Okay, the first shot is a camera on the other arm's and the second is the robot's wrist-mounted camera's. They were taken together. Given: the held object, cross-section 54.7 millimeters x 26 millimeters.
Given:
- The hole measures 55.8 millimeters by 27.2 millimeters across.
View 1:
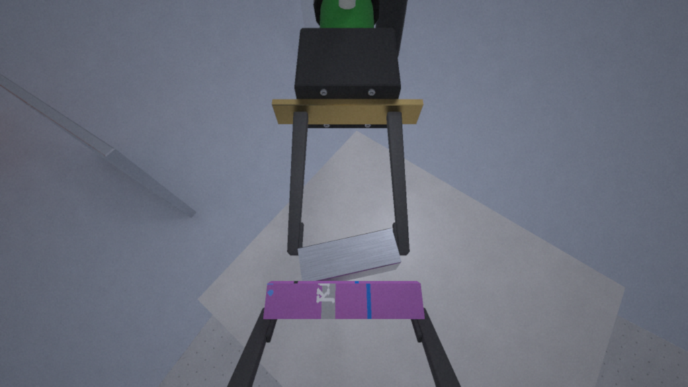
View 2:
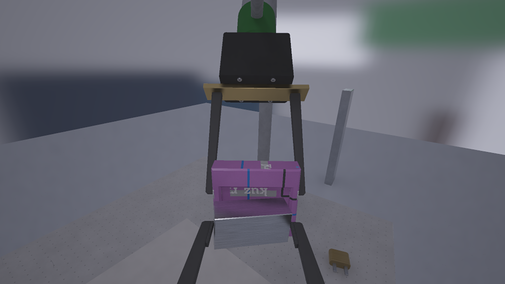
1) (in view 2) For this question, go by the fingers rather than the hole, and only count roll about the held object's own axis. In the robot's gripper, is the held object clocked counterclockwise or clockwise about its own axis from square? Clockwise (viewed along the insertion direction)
Clockwise

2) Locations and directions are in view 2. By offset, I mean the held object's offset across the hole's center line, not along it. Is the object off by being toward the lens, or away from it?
Away from the lens, 4 mm.

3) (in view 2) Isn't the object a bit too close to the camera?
No

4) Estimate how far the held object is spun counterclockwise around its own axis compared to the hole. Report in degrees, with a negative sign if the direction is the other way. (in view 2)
-4

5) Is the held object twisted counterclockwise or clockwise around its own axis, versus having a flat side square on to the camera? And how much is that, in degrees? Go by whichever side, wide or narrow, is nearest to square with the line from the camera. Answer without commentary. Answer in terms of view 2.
16° clockwise

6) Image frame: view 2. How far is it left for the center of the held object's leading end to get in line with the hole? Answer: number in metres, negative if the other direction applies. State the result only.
-0.005

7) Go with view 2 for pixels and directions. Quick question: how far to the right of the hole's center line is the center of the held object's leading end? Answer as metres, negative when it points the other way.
-0.005

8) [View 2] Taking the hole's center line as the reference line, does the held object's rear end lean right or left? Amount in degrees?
12° right
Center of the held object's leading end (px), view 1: (353, 276)
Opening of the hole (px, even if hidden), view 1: (343, 287)
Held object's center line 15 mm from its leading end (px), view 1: (347, 251)
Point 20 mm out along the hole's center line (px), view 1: (343, 251)
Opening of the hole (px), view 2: (255, 203)
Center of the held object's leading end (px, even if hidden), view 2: (248, 212)
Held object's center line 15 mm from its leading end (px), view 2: (252, 226)
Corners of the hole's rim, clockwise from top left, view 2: (220, 188), (290, 189), (288, 217), (222, 216)
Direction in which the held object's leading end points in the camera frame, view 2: [-0.19, -0.33, 0.92]
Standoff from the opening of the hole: 0.007 m
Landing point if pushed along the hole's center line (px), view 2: (248, 207)
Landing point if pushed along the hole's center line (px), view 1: (353, 288)
